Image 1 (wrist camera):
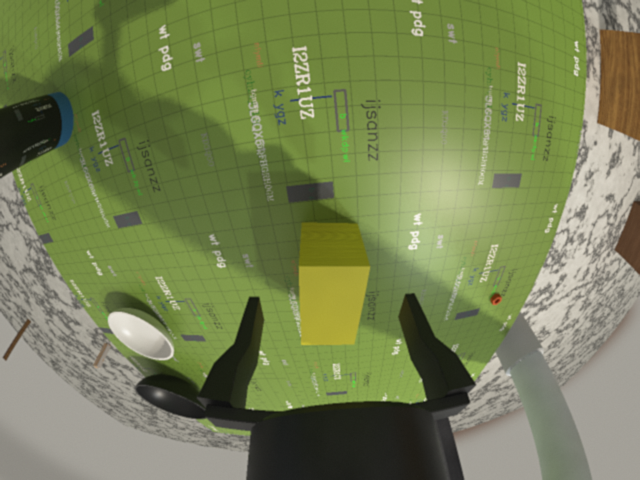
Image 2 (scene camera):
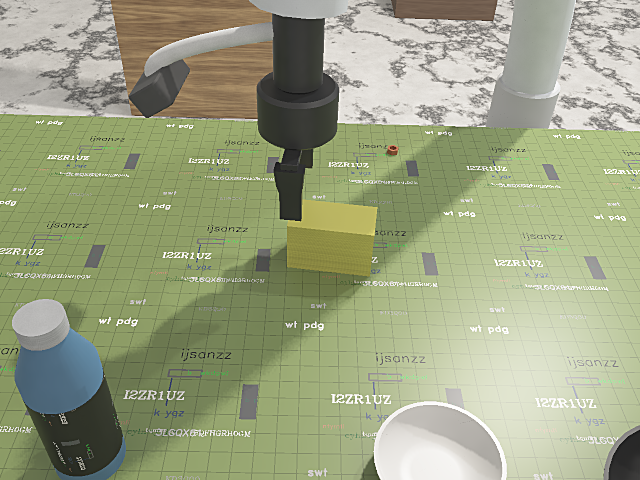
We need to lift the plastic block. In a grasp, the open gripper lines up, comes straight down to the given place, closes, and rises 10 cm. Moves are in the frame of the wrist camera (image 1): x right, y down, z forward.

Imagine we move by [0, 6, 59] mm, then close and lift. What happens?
It's held firmly, and lifts cleanly.

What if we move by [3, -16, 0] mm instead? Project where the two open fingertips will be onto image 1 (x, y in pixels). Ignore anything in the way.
[267, 280] and [407, 277]

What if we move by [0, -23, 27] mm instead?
[270, 262] and [390, 261]

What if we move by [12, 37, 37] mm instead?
[292, 346] and [398, 341]

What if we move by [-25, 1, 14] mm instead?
[228, 303] and [354, 303]
